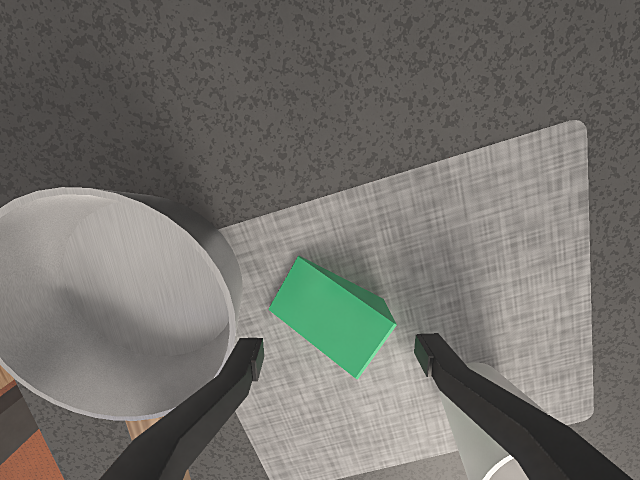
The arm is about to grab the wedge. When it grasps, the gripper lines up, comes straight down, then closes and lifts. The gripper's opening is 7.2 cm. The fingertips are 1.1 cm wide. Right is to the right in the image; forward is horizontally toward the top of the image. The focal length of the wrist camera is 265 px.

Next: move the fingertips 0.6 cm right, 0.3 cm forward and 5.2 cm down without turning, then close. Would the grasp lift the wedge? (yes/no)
no
